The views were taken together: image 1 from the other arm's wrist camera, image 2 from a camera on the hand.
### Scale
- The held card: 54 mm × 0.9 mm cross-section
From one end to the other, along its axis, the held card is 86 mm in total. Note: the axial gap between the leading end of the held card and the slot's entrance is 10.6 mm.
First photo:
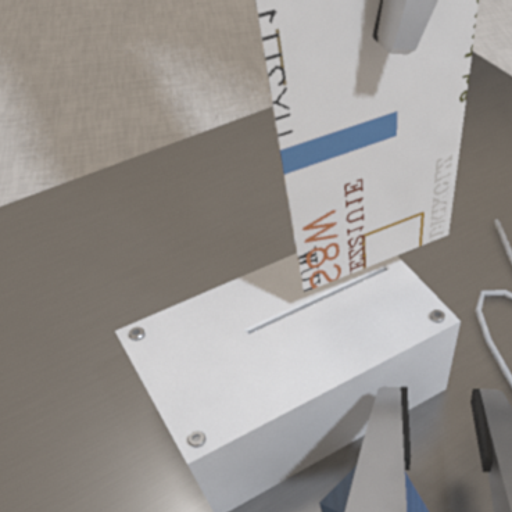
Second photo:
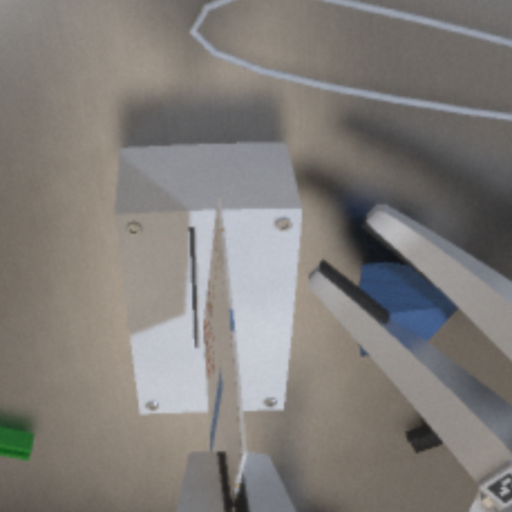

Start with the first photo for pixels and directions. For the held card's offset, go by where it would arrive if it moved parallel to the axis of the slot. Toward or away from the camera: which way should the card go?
Toward the camera
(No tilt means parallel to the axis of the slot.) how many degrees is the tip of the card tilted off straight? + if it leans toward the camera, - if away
-2°
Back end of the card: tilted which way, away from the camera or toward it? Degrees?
Toward the camera, 2°
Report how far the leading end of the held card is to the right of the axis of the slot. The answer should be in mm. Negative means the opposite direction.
20
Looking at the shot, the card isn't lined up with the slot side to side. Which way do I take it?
Left
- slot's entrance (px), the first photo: [320, 297]
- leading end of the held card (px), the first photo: [378, 262]
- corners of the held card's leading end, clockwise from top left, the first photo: [307, 289], [443, 234], [444, 236], [308, 291]
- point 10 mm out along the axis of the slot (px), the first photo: [318, 276]
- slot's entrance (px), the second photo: [194, 292]
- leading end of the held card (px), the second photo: [211, 267]
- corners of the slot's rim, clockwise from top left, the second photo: [189, 230], [194, 229], [198, 347], [194, 347]
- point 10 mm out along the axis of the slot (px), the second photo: [195, 313]
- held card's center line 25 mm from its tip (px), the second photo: [216, 326]
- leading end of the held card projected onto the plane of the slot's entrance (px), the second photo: [209, 246]
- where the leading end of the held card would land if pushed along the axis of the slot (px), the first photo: [377, 285]
